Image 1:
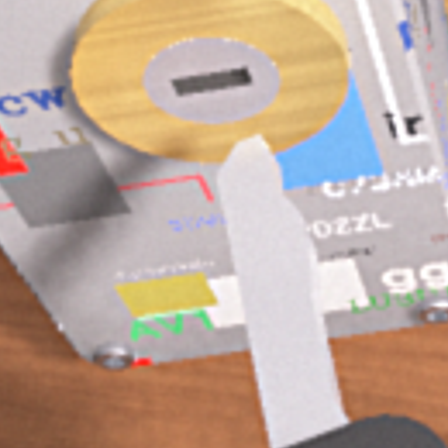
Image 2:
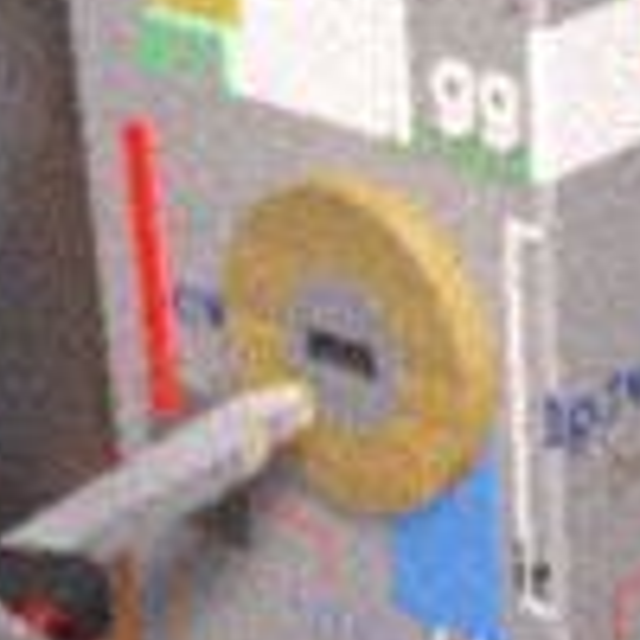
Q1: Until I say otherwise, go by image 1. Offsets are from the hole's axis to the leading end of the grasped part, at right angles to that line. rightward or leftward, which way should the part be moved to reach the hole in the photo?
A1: leftward

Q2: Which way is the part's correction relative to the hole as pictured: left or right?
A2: Left

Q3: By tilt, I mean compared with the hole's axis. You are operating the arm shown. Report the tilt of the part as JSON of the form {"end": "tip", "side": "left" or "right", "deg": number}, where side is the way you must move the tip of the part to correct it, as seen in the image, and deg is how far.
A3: {"end": "tip", "side": "right", "deg": 9}

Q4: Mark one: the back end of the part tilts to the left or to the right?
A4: right

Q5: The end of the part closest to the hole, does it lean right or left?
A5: It leans left.

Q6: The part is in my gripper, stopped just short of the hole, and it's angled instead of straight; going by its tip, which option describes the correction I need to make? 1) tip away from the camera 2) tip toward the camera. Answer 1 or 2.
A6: 2

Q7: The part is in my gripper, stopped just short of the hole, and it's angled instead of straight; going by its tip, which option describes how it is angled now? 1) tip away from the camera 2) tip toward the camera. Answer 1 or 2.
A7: 1

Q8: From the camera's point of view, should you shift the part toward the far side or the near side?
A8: The far side

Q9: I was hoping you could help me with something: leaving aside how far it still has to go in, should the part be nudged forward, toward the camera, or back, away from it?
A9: back

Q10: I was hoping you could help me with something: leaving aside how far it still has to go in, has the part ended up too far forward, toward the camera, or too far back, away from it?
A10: forward

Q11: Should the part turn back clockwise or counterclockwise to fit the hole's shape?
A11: clockwise
